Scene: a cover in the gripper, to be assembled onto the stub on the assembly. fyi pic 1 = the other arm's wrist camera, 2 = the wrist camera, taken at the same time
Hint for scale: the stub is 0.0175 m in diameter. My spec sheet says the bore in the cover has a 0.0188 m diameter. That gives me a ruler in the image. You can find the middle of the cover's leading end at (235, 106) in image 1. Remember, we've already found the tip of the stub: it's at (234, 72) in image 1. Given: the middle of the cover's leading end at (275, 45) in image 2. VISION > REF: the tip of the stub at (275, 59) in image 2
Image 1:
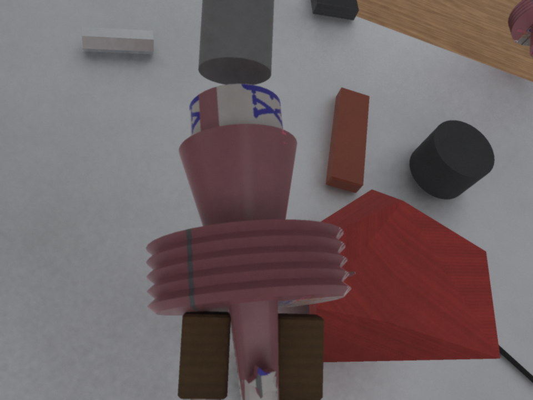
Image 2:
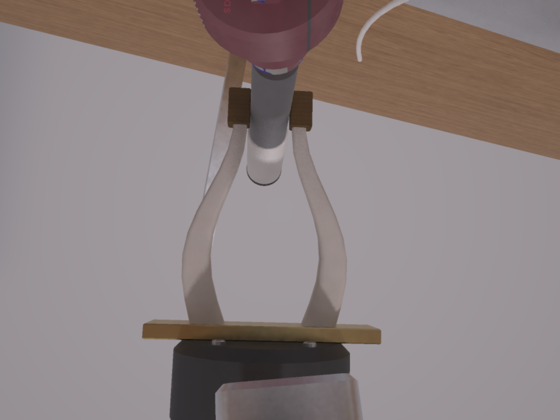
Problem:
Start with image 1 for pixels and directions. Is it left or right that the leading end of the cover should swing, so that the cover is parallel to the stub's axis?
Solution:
Right
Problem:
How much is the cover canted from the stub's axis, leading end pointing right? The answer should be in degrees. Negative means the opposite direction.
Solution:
-7
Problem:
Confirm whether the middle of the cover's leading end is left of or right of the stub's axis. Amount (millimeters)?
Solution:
0.4 mm right
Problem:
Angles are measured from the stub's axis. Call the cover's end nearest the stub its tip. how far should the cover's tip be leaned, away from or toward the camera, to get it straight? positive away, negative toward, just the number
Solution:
-10°
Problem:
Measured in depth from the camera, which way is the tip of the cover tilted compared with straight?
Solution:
Away from the camera
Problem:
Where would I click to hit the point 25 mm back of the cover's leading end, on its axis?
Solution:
(243, 207)
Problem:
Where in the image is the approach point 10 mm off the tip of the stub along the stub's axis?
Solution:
(233, 112)
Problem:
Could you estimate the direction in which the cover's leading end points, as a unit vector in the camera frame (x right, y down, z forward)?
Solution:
[-0.09, -0.96, 0.28]
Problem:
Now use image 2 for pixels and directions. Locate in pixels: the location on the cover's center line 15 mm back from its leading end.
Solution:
(273, 24)
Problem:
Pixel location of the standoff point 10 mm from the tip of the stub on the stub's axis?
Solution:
(277, 43)
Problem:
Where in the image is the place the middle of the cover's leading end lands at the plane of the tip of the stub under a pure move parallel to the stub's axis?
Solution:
(274, 59)
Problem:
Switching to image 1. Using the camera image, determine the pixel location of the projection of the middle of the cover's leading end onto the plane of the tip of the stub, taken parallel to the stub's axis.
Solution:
(236, 72)
